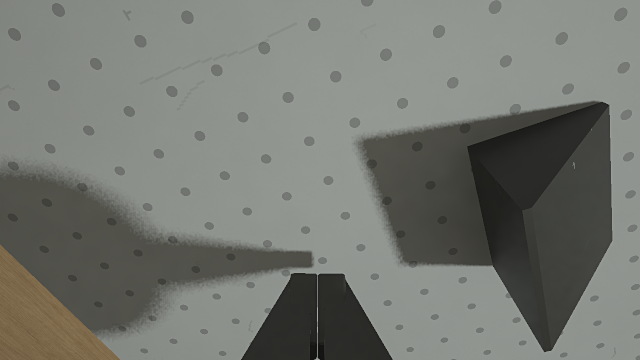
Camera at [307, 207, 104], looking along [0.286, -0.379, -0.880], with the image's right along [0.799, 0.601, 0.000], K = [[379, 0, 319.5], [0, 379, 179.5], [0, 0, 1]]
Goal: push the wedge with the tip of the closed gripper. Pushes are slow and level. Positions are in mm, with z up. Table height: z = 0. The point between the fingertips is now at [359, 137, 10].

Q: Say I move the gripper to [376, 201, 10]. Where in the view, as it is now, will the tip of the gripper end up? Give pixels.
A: [509, 168]

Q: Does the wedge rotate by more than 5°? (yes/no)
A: yes
